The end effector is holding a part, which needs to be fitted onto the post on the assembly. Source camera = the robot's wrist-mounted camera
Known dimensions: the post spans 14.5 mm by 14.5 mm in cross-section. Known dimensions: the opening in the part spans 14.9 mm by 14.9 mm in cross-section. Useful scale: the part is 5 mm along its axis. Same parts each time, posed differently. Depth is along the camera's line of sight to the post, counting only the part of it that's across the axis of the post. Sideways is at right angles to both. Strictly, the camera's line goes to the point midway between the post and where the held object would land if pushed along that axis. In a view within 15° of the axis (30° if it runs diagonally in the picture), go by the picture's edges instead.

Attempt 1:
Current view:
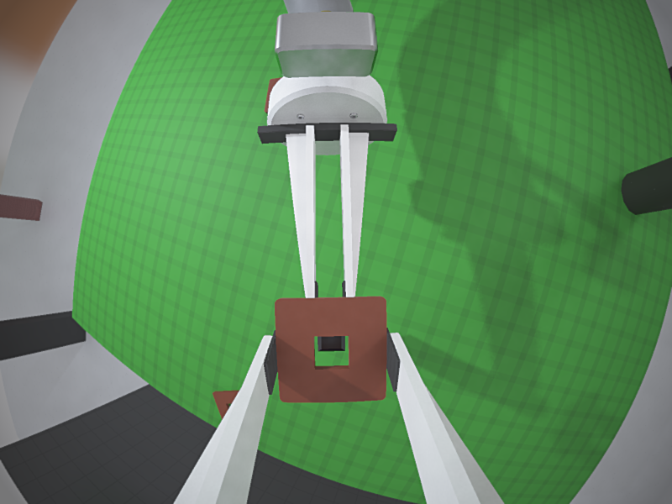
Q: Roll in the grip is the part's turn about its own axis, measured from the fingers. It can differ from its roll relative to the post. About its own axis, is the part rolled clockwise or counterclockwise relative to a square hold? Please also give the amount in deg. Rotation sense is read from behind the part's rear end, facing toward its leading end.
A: 0 deg

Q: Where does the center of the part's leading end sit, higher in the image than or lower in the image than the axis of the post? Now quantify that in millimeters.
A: 0 mm

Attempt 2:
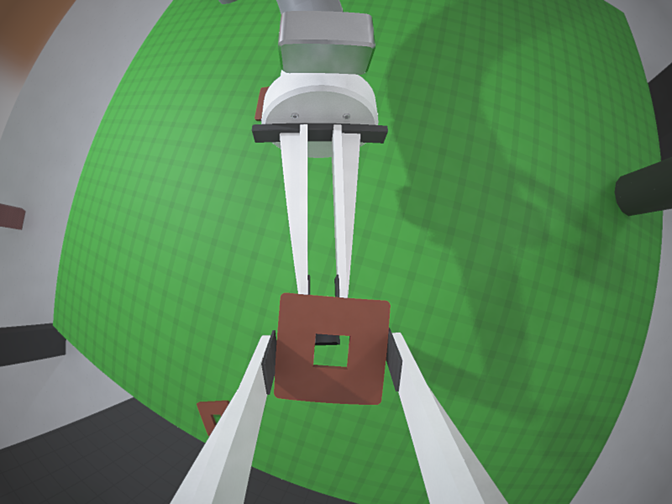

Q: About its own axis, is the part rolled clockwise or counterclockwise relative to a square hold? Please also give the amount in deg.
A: Clockwise, 6 deg

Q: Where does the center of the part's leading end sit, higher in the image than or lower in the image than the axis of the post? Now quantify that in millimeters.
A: Lower, 6 mm

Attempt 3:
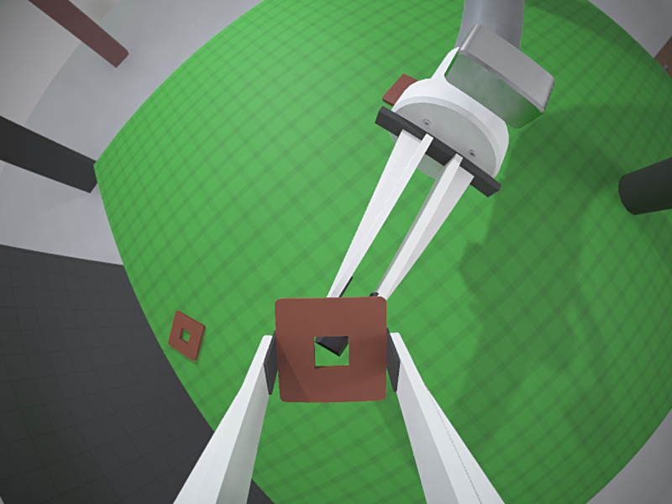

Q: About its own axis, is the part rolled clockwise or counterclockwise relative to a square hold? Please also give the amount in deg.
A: 0 deg

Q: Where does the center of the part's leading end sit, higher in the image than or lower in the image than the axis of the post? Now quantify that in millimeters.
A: Lower, 3 mm

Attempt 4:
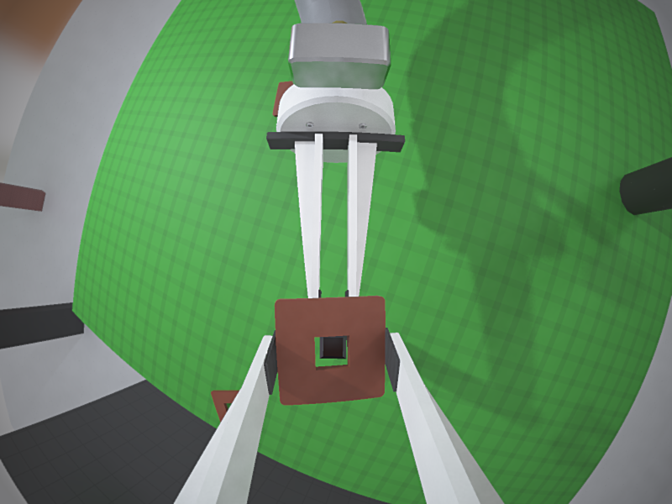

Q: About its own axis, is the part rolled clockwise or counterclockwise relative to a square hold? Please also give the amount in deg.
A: 0 deg

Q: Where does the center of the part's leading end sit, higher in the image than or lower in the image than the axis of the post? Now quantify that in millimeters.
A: Higher, 5 mm

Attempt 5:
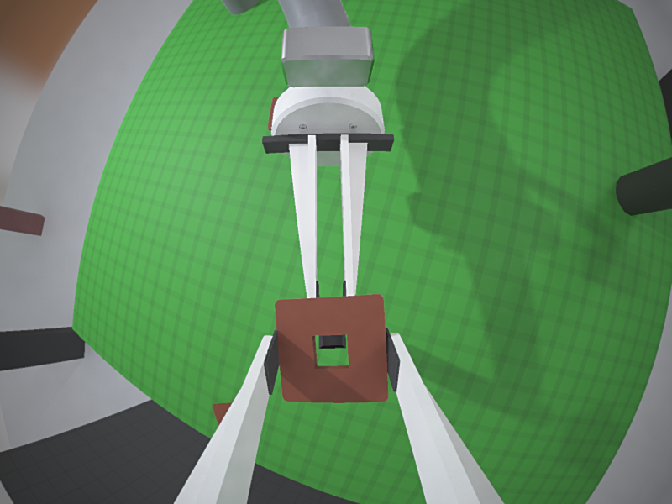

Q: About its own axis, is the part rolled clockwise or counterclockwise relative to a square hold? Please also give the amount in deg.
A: Counterclockwise, 2 deg

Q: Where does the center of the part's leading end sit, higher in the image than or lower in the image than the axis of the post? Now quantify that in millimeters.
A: Lower, 3 mm

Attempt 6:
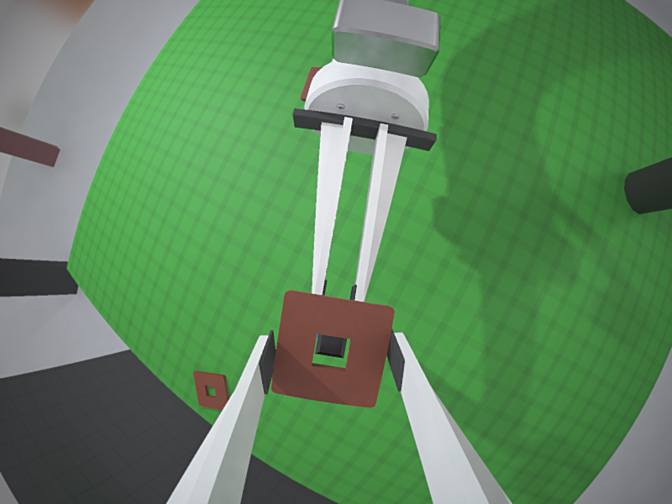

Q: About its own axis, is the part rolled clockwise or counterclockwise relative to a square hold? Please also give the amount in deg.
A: Clockwise, 11 deg

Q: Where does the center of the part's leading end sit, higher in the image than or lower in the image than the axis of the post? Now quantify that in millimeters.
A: 0 mm

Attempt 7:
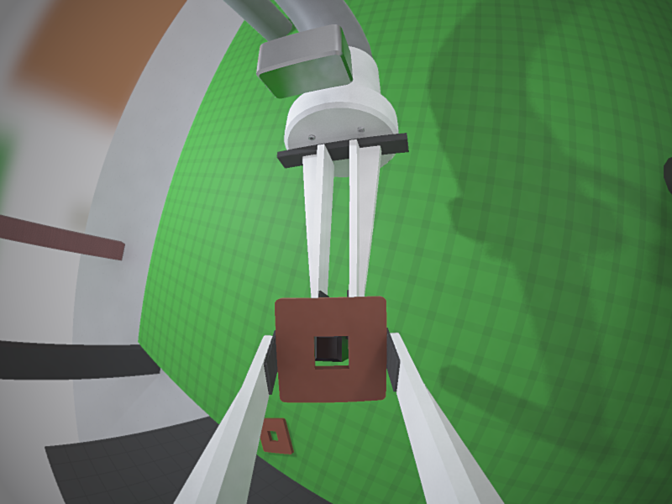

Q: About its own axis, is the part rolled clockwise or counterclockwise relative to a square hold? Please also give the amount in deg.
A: 0 deg

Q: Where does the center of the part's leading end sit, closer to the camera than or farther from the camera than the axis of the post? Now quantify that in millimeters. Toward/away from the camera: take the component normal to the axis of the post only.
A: Closer, 6 mm

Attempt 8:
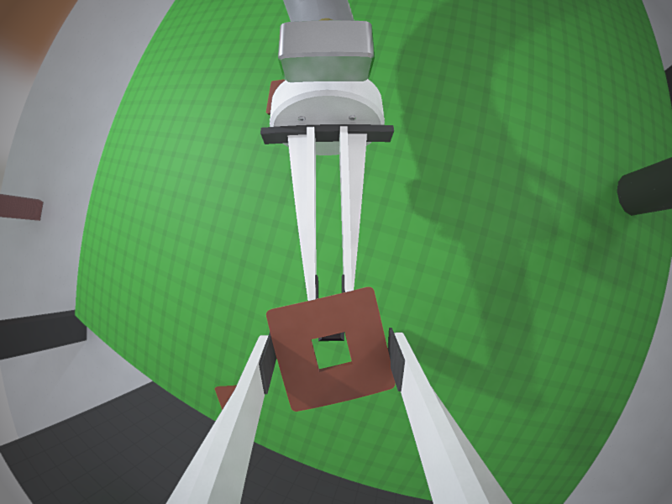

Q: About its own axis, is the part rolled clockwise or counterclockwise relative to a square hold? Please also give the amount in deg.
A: Counterclockwise, 12 deg

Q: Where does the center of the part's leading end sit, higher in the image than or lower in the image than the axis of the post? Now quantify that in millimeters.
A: Lower, 3 mm
